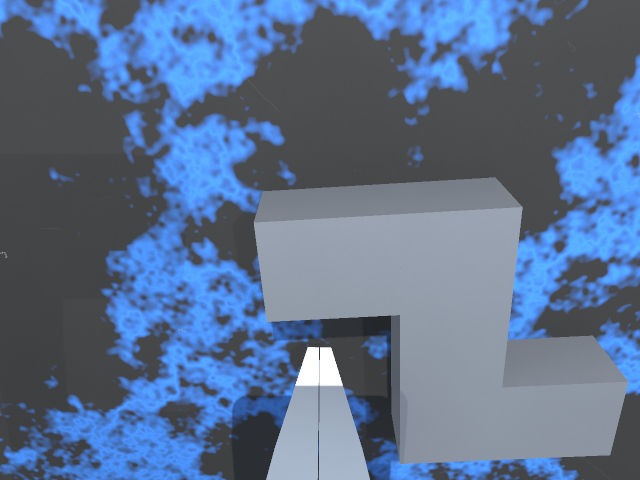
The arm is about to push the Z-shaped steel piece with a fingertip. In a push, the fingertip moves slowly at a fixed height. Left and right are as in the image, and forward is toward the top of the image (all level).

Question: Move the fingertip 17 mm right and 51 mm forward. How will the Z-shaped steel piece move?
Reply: It slides, and turns clockwise by about 30° (seen from above).

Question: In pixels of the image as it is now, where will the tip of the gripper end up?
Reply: (391, 202)

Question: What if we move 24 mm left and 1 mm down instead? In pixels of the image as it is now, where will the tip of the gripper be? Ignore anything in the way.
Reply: (234, 367)

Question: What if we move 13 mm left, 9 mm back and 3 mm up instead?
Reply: (272, 402)

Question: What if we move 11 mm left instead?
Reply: (280, 370)
